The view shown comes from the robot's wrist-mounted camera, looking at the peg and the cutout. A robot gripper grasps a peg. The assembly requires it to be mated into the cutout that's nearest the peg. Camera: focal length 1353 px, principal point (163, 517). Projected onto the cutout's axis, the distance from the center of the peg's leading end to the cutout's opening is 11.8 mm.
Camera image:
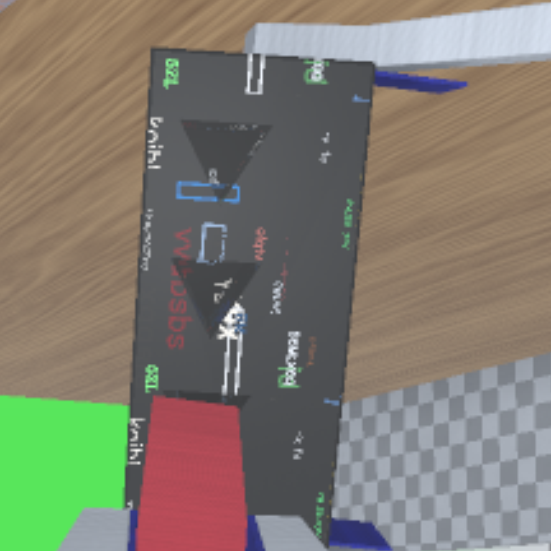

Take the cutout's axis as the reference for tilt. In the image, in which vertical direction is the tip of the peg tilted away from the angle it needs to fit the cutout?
Up

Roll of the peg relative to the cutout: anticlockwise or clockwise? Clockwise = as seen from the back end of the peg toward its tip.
clockwise

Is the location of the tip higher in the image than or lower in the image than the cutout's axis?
higher

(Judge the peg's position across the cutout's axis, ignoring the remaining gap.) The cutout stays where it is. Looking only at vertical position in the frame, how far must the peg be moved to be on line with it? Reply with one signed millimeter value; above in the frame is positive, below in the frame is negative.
-1 mm

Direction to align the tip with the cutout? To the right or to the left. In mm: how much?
2 mm right

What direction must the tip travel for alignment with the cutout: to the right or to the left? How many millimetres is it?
2 mm right

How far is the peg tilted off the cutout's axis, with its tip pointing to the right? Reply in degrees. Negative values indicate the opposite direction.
+1

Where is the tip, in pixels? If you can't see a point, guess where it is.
(192, 422)

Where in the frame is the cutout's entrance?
(204, 418)

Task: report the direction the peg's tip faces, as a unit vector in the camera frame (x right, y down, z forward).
[0.03, -0.37, 0.93]

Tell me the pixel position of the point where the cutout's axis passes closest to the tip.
(205, 429)

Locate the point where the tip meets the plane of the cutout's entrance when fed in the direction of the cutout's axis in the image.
(191, 412)

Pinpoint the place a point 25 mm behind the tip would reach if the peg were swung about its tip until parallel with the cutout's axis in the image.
(194, 449)

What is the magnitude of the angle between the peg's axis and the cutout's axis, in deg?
8
